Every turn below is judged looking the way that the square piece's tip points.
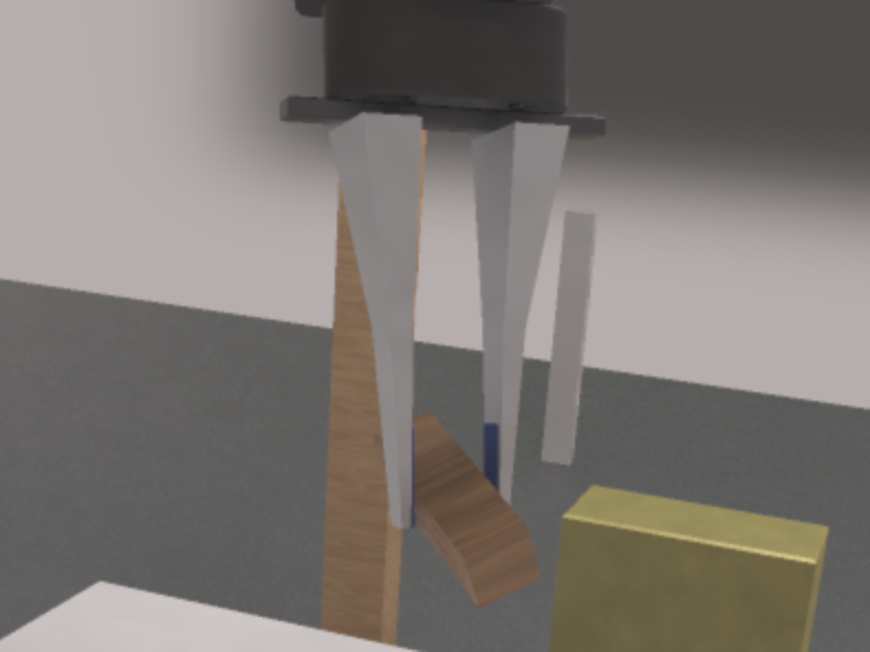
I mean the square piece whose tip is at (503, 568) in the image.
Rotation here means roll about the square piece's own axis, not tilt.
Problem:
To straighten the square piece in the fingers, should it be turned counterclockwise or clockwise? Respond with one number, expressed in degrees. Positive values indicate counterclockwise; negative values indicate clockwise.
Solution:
25
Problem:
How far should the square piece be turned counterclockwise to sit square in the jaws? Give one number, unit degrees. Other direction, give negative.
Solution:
25
